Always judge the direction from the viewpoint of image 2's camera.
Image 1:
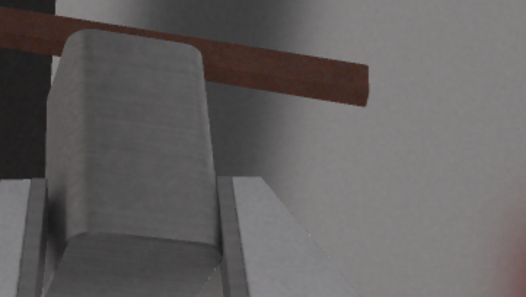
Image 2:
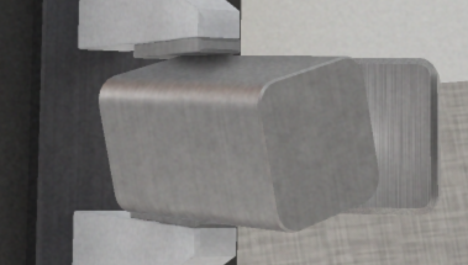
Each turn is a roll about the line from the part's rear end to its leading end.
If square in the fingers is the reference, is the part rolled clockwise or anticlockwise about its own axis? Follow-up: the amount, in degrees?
anticlockwise, 16 deg
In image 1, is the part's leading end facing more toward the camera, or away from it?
away
